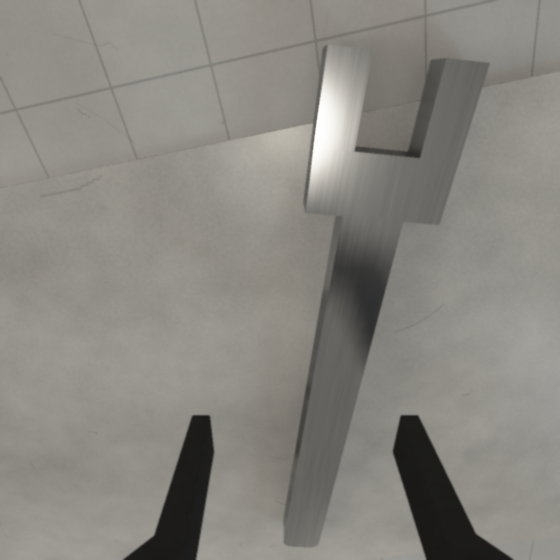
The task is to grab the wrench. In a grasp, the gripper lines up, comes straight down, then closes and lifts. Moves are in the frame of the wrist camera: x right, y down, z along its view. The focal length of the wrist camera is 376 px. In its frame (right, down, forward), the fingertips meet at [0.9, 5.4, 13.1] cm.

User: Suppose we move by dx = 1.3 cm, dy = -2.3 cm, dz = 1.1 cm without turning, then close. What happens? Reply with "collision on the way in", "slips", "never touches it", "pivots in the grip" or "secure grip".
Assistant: secure grip
